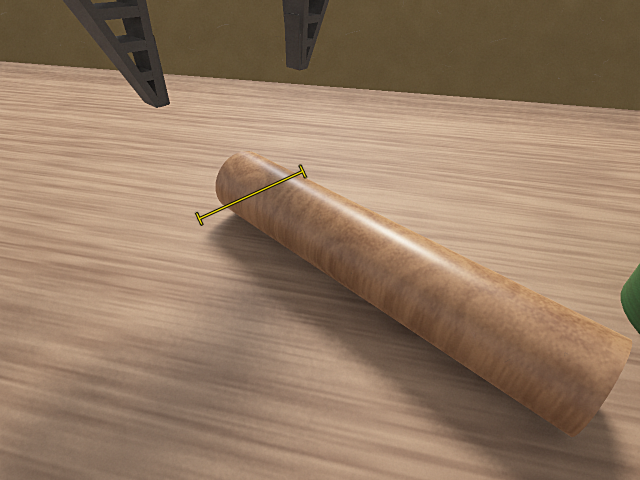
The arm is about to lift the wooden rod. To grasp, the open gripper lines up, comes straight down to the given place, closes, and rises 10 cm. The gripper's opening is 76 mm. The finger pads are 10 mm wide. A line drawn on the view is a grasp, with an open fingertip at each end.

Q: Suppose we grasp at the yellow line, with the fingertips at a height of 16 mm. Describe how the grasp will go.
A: It's held firmly, and lifts cleanly.
